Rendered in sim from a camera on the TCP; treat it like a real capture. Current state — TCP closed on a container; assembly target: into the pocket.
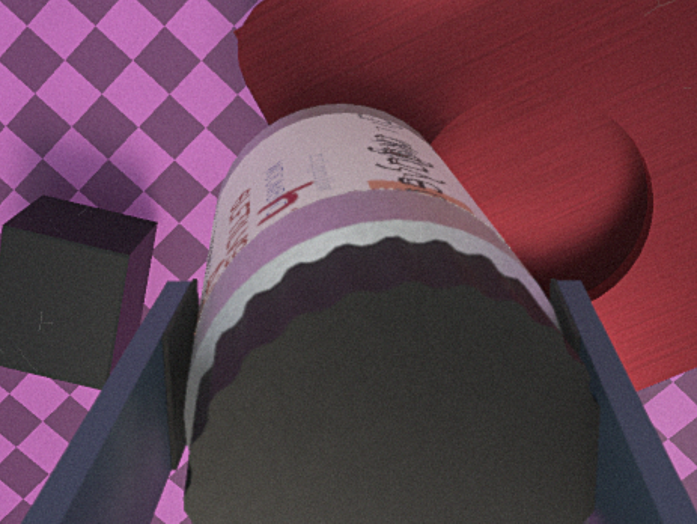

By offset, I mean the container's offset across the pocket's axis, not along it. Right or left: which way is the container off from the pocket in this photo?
It's off to the left.

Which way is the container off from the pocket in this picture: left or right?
left

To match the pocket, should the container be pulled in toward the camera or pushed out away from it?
Pushed out

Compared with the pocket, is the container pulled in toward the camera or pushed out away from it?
Pulled in

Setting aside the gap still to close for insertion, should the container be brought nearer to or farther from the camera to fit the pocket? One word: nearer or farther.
farther

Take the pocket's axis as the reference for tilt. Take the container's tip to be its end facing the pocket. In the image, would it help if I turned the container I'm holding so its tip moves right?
Yes
